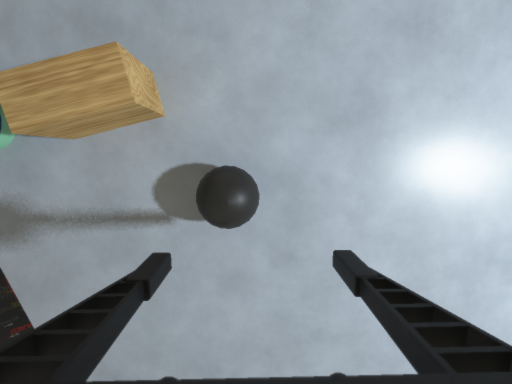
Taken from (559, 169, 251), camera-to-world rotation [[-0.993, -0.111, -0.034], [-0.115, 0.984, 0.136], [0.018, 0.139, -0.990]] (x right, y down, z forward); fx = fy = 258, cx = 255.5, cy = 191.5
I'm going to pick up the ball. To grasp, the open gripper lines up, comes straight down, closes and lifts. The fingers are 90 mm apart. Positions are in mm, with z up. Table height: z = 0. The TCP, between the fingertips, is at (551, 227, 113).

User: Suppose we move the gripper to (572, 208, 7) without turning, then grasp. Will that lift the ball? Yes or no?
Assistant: Yes

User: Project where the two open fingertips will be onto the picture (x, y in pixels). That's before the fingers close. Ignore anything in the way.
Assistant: (185, 194) and (279, 193)

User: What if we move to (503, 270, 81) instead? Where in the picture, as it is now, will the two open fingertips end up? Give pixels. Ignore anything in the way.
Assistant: (250, 307) and (376, 305)

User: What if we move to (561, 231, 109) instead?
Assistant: (156, 264) and (312, 261)

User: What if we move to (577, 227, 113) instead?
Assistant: (125, 256) and (287, 253)

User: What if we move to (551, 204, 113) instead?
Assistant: (174, 222) and (338, 220)

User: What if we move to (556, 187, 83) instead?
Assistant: (183, 184) and (321, 183)

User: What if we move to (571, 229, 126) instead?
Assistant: (124, 272) and (301, 269)

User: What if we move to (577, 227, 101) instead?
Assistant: (135, 248) and (285, 246)

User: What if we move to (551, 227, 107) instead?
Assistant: (176, 256) and (330, 254)
